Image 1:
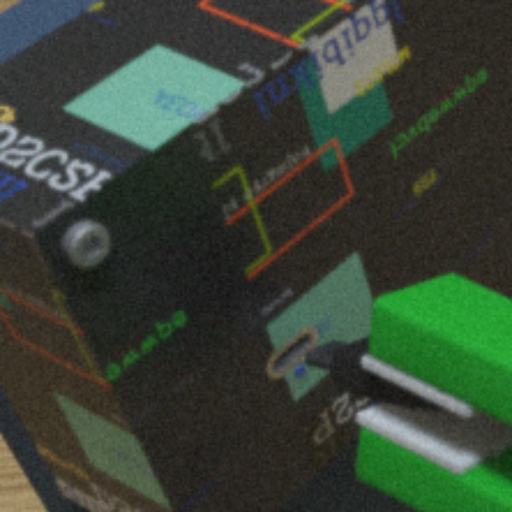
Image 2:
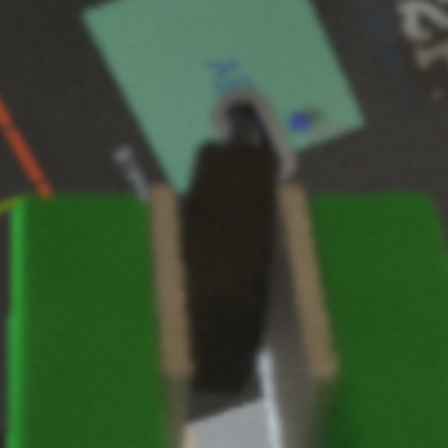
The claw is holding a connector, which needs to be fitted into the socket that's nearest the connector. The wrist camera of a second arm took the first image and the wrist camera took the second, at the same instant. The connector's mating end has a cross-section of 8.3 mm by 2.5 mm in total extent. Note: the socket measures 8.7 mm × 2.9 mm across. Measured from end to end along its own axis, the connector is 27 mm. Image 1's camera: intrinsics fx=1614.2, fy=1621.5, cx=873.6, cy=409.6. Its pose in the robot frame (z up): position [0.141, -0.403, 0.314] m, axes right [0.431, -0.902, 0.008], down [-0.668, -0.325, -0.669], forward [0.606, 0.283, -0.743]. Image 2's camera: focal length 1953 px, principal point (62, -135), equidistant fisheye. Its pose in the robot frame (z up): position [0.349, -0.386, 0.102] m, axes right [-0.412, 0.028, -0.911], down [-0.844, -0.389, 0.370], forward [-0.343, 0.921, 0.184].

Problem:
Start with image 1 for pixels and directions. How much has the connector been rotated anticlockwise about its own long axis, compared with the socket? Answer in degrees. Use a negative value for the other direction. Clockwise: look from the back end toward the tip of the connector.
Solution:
-25.2

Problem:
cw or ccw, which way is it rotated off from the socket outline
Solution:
cw

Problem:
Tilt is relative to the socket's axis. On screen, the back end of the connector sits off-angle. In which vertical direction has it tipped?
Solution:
Up
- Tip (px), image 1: (320, 352)
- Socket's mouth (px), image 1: (292, 352)
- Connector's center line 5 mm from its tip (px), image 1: (345, 358)
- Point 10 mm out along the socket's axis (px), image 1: (338, 376)
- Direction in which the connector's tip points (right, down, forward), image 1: [-0.92, -0.21, 0.33]
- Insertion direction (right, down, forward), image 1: [-0.86, -0.38, 0.34]
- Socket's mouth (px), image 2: (253, 138)
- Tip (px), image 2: (241, 155)
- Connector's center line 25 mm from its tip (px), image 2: (215, 328)
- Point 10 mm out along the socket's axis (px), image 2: (264, 208)
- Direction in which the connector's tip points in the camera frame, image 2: [0.15, -0.38, 0.91]
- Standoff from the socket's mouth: 4 mm
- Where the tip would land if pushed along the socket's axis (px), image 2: (237, 125)
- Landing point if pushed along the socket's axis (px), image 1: (299, 341)
